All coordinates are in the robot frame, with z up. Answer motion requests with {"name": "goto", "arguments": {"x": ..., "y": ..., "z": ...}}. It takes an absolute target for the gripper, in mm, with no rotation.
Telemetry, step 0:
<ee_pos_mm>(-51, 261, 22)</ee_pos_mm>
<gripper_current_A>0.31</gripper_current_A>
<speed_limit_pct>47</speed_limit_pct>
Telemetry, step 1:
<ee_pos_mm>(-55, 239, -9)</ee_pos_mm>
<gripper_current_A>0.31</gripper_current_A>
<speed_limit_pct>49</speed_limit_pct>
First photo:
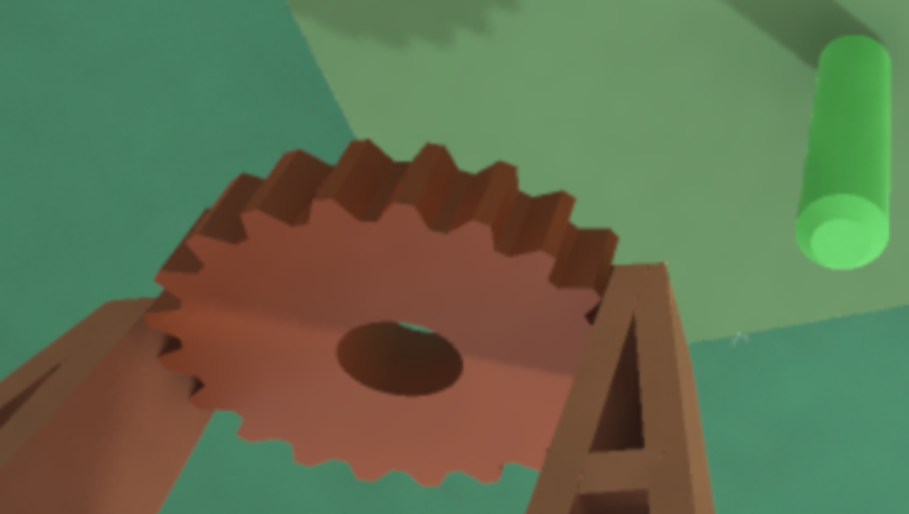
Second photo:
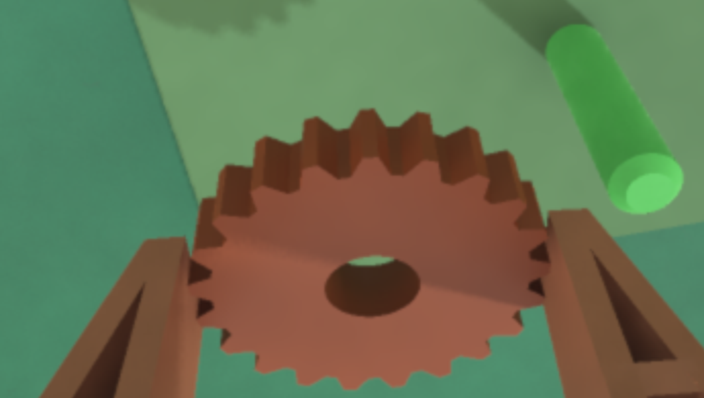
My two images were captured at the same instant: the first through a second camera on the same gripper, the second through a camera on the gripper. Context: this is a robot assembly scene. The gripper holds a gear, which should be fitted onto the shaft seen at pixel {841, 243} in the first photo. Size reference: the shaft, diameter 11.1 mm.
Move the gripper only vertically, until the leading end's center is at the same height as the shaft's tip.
{"name": "goto", "arguments": {"x": -55, "y": 239, "z": -21}}

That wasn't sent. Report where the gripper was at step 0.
(-51, 261, 22)

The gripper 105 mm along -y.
{"name": "goto", "arguments": {"x": -55, "y": 134, "z": -9}}
